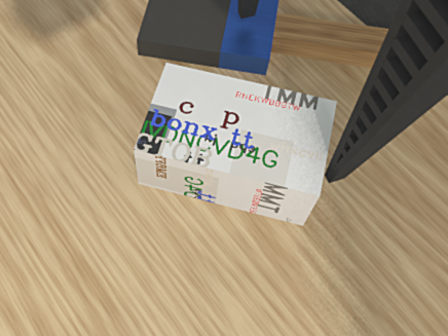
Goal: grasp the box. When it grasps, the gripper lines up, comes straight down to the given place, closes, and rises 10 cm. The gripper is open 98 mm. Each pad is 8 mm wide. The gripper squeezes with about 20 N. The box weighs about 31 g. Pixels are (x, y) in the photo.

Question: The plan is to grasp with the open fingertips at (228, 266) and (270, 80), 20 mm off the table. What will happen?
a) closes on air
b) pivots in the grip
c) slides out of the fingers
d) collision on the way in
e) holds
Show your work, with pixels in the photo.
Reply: Way in: clear.
The fingers overlap it by 12 mm from their tips.
Width at the pads: 49 mm
Once gripped, the pads press on it head-on.
Weight: about 31 g
Center of mass: (234, 143), 10 mm horizontally from the middle of where it's gripped
The pads can hold that.
Answer: e
